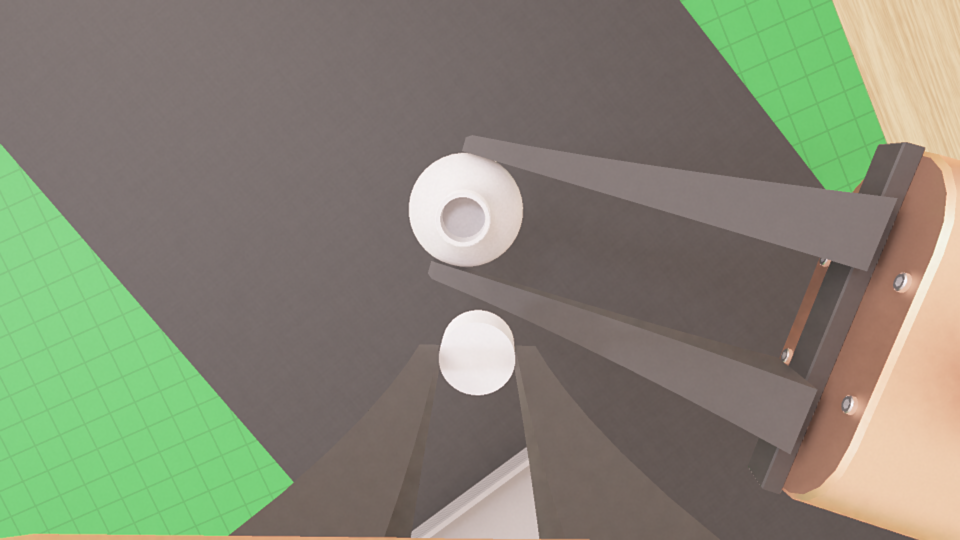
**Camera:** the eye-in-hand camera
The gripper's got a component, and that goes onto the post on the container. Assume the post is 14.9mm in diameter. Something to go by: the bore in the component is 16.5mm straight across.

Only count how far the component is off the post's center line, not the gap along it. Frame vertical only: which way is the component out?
Toward the bottom

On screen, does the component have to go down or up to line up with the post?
Up

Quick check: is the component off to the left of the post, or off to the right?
It's off to the right.
